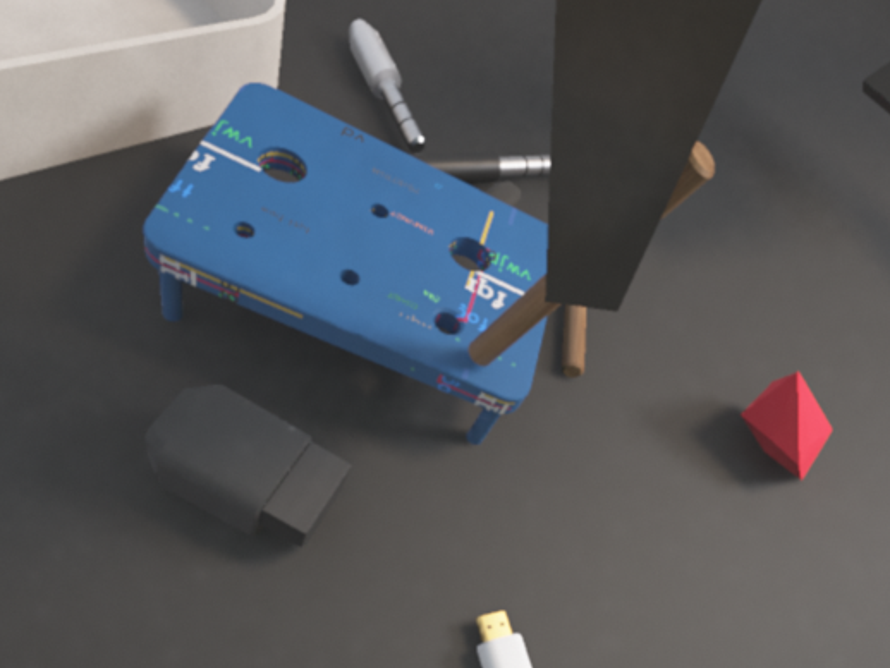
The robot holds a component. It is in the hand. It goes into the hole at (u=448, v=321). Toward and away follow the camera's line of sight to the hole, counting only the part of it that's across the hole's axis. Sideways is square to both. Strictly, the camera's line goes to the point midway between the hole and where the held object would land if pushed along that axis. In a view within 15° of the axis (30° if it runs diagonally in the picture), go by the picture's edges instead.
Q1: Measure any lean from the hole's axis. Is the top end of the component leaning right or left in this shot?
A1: Right.
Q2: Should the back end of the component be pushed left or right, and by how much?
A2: Left, 14°
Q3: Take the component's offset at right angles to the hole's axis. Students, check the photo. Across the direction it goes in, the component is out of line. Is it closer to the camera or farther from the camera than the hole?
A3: Closer
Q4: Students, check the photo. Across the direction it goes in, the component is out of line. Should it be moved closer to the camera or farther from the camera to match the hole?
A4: Farther
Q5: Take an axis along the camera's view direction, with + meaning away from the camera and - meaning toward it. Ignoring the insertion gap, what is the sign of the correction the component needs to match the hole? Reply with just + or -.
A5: +
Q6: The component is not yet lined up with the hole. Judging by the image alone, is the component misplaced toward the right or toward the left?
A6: Toward the right
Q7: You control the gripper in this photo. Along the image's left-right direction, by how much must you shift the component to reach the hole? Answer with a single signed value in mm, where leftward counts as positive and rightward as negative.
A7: +10.8 mm
